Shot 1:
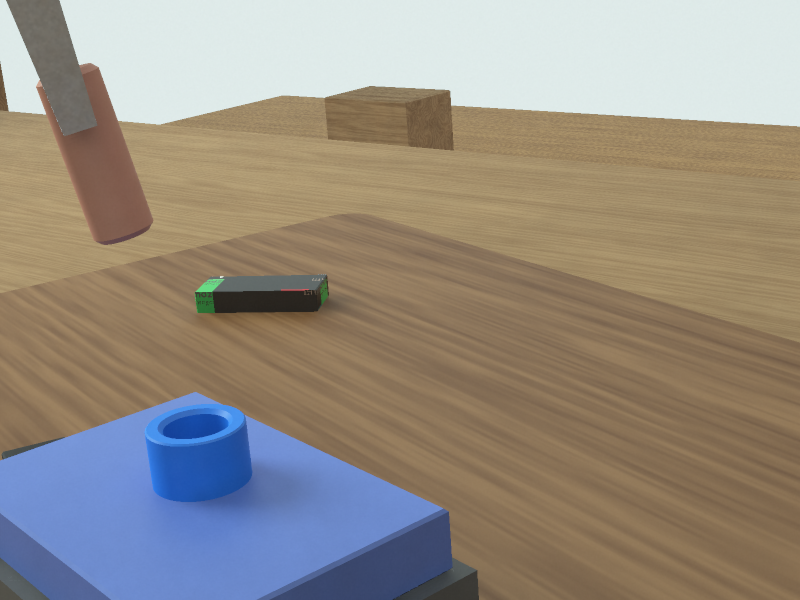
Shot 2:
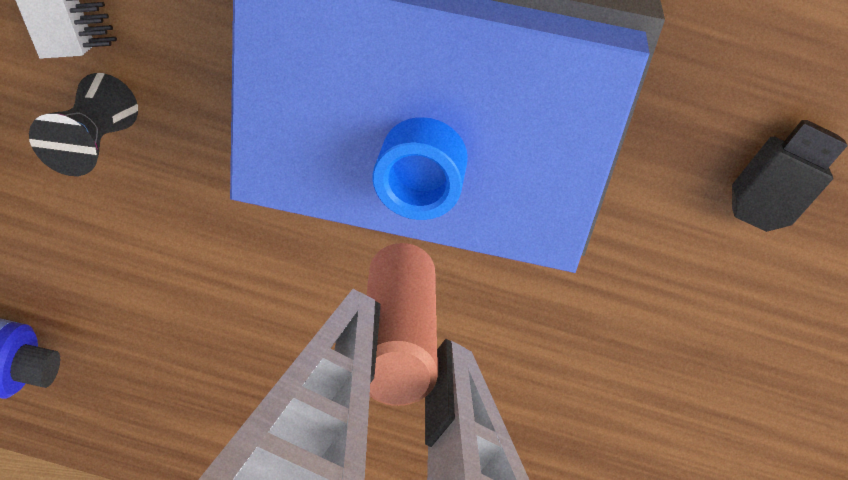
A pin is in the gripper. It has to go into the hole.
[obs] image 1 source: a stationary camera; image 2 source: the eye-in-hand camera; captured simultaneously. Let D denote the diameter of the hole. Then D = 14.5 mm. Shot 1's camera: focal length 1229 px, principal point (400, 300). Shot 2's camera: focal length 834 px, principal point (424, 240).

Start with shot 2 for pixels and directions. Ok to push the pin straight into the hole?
No. Swing the pin's rear end 6.3 degrees to the left and 9.8 degrees away from the viewer, pivoting on its tip. Shift the pin 2 mm to the left and 9 mm away from the viewer. Then guide it straight in.
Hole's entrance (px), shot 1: (195, 423)
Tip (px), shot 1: (125, 235)
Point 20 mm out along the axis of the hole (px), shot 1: (183, 337)
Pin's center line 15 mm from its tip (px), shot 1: (100, 166)
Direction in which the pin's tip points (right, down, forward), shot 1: [0.27, 0.91, 0.31]
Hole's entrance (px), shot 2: (416, 183)
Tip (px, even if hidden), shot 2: (402, 269)
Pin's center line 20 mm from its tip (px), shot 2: (399, 326)
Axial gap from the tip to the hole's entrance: 44 mm
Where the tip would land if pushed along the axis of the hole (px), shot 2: (433, 156)
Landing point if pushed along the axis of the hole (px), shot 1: (154, 432)
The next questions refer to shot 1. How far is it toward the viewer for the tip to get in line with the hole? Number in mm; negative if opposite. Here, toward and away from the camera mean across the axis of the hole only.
-1
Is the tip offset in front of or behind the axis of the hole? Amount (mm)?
1 mm in front
